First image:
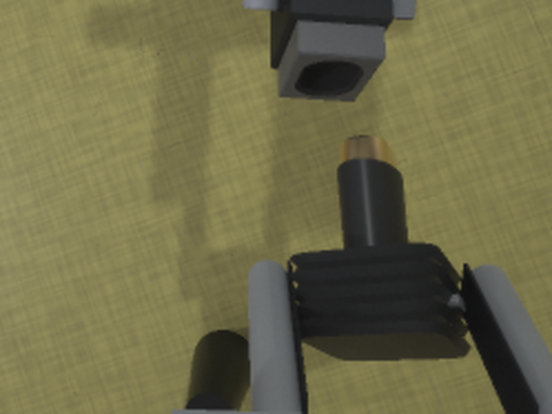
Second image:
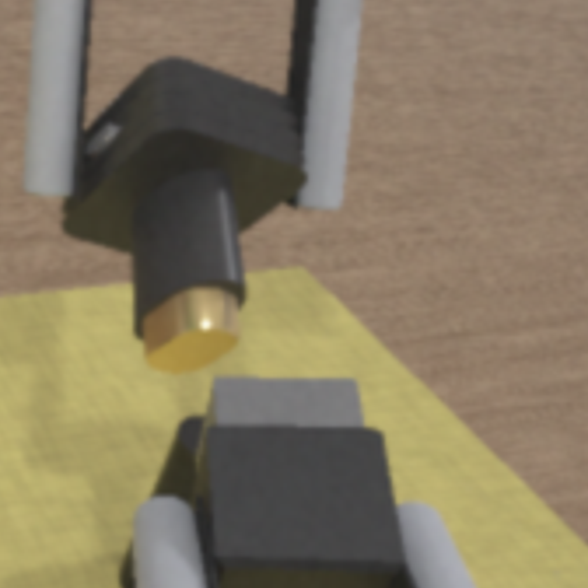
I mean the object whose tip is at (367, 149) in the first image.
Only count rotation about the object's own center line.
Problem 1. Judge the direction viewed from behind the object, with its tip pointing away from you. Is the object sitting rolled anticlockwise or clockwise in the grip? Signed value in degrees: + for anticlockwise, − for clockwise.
24
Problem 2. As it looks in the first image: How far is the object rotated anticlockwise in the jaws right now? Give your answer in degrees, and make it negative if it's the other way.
24
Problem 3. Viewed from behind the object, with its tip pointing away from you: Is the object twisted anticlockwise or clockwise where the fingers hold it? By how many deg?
Anticlockwise, 24°
